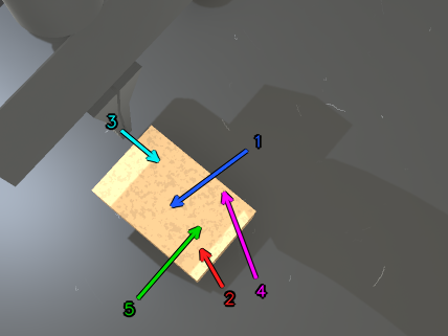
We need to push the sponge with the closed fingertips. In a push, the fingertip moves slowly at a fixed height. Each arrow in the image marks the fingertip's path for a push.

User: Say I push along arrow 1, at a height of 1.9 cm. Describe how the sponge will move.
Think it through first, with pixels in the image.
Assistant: The push goes from (246, 151) to (172, 205).
In the image, it goes mostly left.
The center of mass is at (174, 205).
The push's line passes through the center of mass.
Pushing left, through the center of mass, slides it with almost no turn.
Answer: It slides along with almost no turn.
